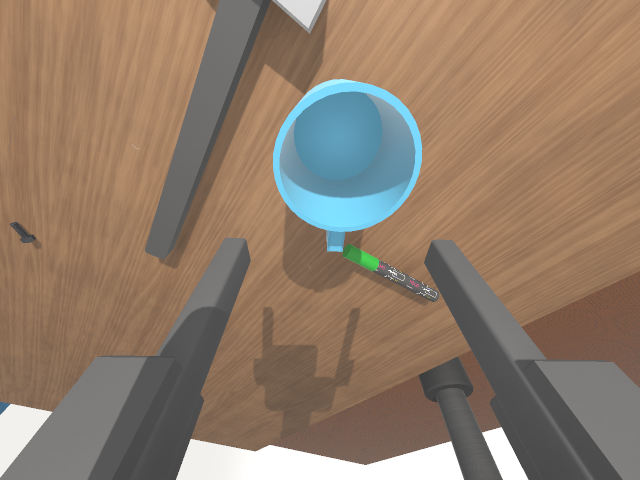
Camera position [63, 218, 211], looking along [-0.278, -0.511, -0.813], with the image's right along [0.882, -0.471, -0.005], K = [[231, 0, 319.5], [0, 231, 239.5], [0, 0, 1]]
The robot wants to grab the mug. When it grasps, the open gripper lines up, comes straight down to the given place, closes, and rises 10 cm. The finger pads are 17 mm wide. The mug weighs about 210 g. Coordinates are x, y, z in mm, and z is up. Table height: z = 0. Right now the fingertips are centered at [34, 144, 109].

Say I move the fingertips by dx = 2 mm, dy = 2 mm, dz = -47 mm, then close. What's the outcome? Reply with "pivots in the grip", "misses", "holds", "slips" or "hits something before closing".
holds

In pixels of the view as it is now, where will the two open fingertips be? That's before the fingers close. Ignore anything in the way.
[266, 205] and [404, 206]

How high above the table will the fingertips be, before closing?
63 mm
